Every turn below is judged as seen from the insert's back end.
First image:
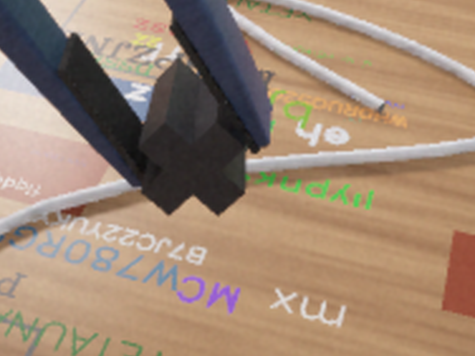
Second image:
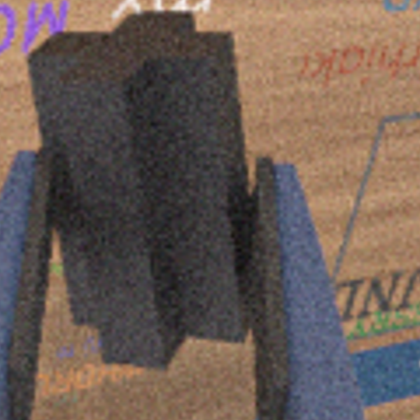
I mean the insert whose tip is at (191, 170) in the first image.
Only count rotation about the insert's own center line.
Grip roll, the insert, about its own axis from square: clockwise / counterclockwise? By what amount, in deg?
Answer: clockwise, 21°
